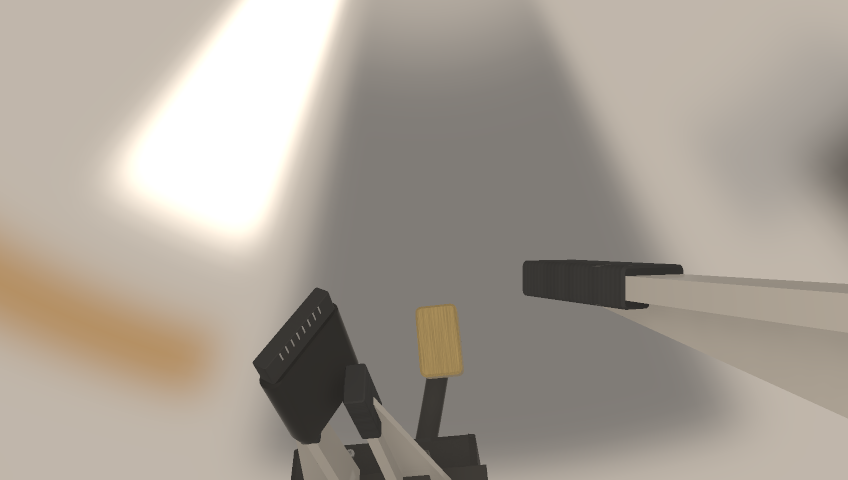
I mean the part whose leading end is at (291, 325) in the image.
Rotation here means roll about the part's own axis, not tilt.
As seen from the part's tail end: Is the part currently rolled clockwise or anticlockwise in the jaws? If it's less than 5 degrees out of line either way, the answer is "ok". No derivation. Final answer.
anticlockwise
